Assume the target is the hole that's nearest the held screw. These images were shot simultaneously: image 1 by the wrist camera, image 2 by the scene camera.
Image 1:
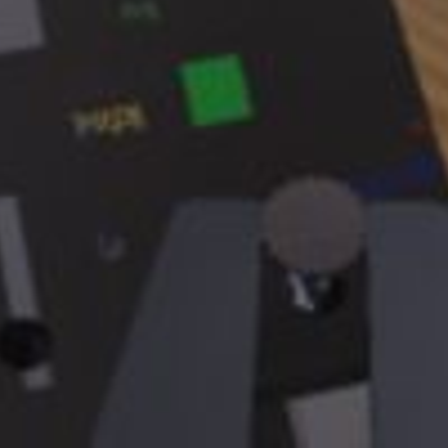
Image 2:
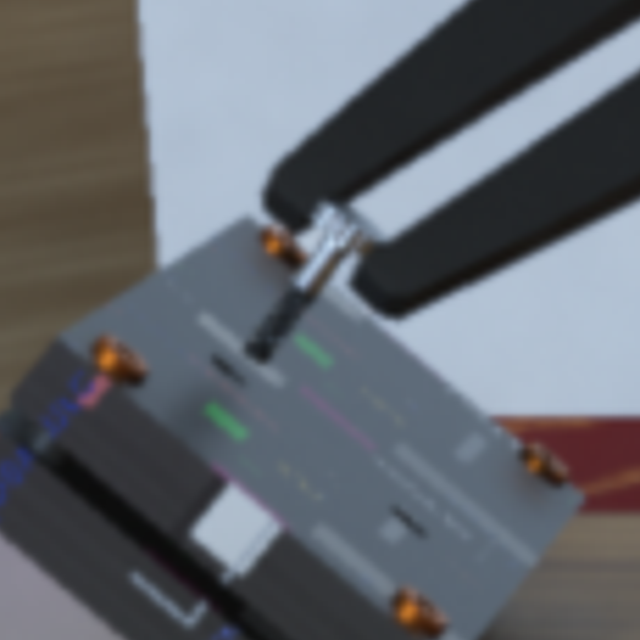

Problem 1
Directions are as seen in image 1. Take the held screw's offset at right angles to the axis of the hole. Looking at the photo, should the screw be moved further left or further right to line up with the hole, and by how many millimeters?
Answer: Further right, 0.9 mm
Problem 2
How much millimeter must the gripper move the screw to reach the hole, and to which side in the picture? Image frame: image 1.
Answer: 0.9 mm to the right
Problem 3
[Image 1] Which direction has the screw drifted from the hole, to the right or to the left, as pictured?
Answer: It has drifted to the left.
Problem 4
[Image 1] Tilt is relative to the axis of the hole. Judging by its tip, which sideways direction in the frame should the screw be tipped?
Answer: Right
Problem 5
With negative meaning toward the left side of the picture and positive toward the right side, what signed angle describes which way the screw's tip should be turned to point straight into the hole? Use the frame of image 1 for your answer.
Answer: +2°
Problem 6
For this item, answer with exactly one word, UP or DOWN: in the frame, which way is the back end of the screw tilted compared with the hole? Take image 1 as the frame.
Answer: UP
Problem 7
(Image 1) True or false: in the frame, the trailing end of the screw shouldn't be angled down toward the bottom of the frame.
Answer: False
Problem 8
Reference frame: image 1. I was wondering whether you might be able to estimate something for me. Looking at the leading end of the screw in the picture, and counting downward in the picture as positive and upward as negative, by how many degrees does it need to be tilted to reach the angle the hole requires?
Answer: -2°
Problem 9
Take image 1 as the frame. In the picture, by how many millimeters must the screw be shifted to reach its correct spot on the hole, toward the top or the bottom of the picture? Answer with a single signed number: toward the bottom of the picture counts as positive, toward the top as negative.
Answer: -0.7 mm
